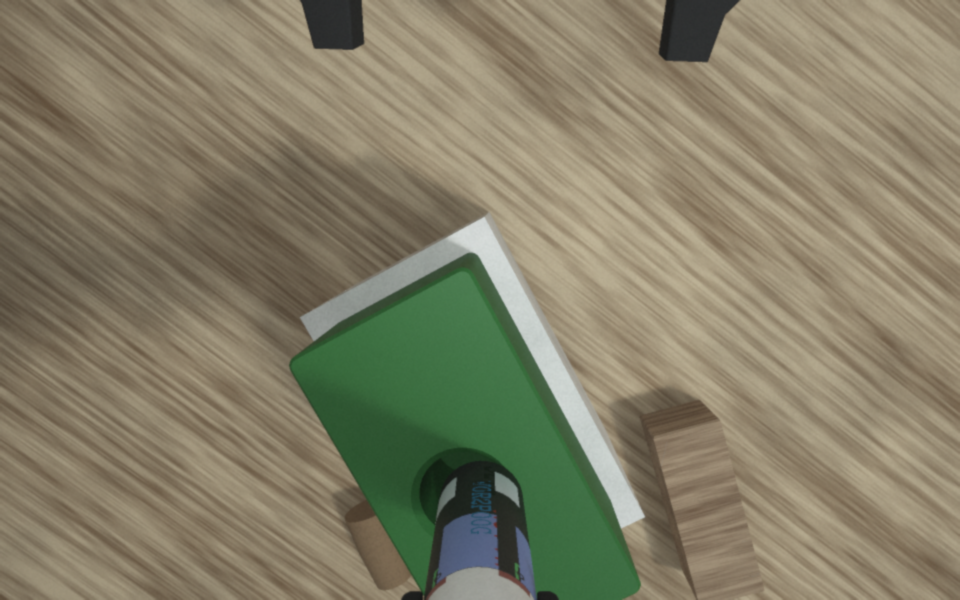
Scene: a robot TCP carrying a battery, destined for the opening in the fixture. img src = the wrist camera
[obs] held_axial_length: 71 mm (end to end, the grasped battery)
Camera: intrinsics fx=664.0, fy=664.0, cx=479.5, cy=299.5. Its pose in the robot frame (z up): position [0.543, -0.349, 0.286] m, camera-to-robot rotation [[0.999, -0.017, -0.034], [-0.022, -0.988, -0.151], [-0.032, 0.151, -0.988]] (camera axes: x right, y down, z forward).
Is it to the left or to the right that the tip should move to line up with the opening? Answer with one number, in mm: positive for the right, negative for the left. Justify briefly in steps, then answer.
Tip at [481, 500], opening at [463, 497]
Gap along the axis ≈ 0.5 mm
Pushed straight in, it lands at [481, 499]
Its miss has a component of 18.2 px to the right
Scale that way ≈ 3.97 px/mm
Offset = 18.2 / 3.97 = 4.6 mm
Final answer: -4.6
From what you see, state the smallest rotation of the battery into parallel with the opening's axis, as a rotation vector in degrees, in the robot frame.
[1, -1, 0]
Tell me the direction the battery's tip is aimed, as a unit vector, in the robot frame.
[-0.02, -0.02, -1.00]
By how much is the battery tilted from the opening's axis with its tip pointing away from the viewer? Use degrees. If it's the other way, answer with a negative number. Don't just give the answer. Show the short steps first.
If it were straight, the battery would be seen about 26° from end-on
It's seen about 24° from end-on
Its back end leans 26 - 24 = 2° toward the viewer, so its tip points away from the viewer
Final answer: 2
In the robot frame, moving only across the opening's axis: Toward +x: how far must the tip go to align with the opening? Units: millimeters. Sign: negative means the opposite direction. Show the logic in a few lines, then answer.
Move to the right ≈ -4.6 mm, along [0.99, -0.11, 0.00]
Move away from the viewer ≈ 0.1 mm, along [-0.11, -0.99, 0.00]
x: -4.6 × 0.99 + 0.1 × -0.11 = -4.6 mm
Final answer: -4.6
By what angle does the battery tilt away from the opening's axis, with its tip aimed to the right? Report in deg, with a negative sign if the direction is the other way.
-1
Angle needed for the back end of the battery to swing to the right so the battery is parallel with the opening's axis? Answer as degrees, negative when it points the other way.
-1
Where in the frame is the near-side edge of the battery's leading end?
[485, 460]
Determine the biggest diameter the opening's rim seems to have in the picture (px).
90 px
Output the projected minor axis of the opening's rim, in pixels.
84 px
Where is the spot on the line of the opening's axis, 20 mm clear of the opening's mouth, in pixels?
[458, 537]
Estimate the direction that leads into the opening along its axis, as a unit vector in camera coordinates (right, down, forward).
[0.03, -0.15, 0.99]
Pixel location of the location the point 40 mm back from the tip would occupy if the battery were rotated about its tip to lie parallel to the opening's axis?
[475, 593]
